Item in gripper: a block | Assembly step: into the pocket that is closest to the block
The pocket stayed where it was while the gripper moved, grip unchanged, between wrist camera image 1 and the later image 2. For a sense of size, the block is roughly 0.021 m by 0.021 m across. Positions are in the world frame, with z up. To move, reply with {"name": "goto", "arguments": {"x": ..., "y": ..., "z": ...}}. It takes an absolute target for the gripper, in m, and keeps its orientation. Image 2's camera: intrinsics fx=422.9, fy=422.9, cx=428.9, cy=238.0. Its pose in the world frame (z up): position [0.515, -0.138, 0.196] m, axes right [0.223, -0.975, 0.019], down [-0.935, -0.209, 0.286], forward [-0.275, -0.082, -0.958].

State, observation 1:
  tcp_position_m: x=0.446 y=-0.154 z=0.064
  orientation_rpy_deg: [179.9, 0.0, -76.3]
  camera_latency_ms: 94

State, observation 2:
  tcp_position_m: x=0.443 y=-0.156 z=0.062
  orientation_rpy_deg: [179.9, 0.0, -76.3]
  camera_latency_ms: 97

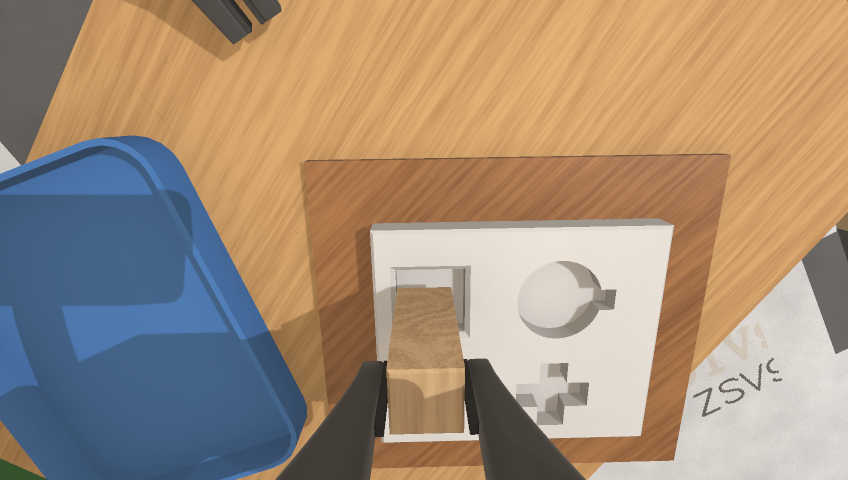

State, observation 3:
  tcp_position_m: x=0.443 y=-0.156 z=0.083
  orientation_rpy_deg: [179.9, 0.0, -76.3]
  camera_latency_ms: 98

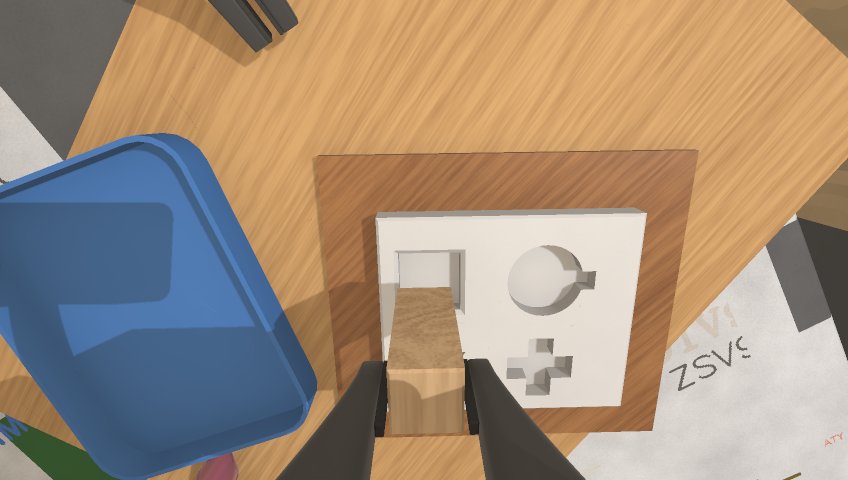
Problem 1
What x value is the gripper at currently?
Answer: 0.443 m

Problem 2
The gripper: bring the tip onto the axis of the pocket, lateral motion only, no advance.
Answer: {"name": "goto", "arguments": {"x": 0.445, "y": -0.158, "z": 0.083}}

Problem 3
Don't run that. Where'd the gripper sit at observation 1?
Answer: x=0.446 y=-0.154 z=0.064
